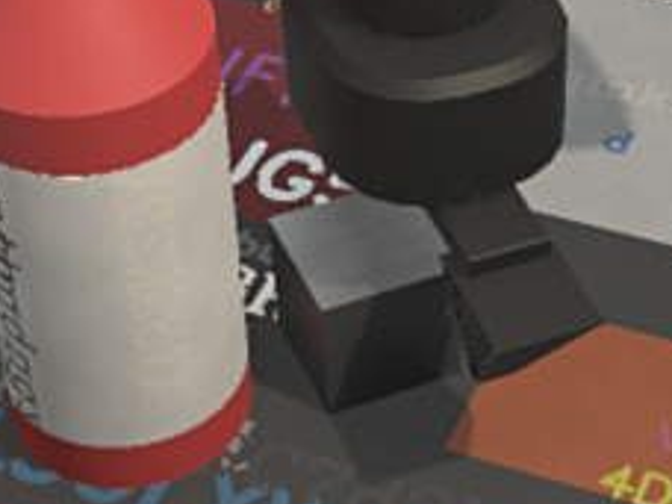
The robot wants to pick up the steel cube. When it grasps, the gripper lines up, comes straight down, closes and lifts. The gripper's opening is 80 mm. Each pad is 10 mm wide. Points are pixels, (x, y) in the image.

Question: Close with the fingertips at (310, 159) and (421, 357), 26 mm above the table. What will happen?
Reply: It's held firmly, and lifts cleanly.
